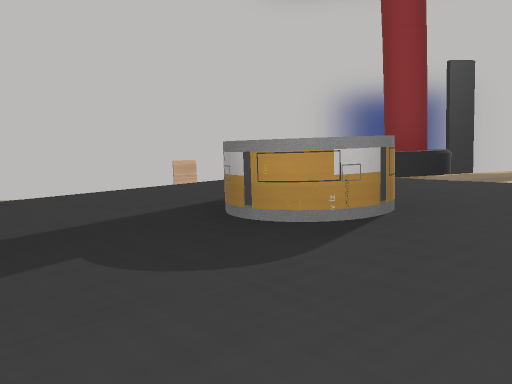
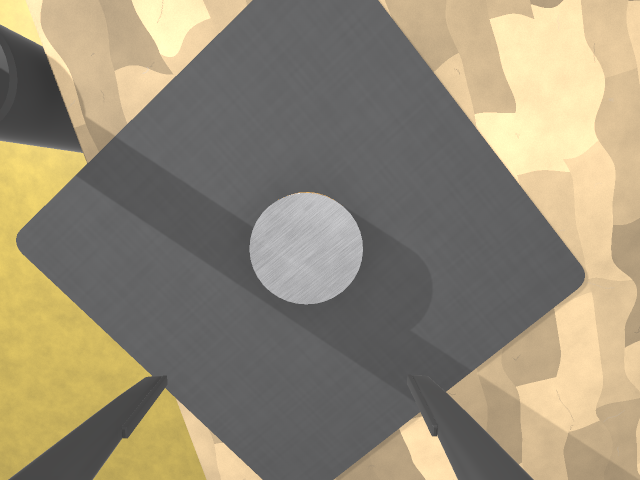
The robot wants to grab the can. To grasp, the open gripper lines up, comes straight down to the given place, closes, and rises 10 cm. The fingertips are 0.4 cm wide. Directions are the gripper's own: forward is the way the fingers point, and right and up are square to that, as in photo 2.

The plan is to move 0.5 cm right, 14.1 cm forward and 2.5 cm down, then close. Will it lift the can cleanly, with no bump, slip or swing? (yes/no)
no

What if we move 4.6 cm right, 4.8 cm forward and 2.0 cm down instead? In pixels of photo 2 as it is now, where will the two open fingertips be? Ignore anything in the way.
(292, 362) and (462, 362)

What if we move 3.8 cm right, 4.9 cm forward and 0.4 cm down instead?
(278, 334) and (451, 334)

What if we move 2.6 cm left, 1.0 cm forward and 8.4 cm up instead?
(96, 162) and (343, 164)

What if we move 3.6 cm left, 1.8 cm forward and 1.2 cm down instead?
(107, 382) and (317, 381)

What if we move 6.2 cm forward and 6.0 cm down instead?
(218, 411) and (374, 410)

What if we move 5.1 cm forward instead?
(208, 325) and (381, 325)

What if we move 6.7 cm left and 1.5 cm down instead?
(0, 415) and (239, 414)

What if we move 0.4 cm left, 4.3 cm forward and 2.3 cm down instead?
(199, 373) and (376, 372)
